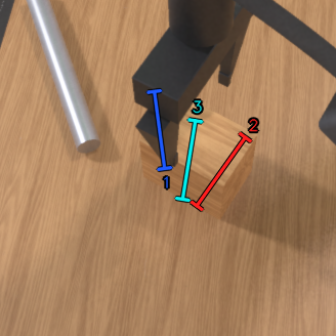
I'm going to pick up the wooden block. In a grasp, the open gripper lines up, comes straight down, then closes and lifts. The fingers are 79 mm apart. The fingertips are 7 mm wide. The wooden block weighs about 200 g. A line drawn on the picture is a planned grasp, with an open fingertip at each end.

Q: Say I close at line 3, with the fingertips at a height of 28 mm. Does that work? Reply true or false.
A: true
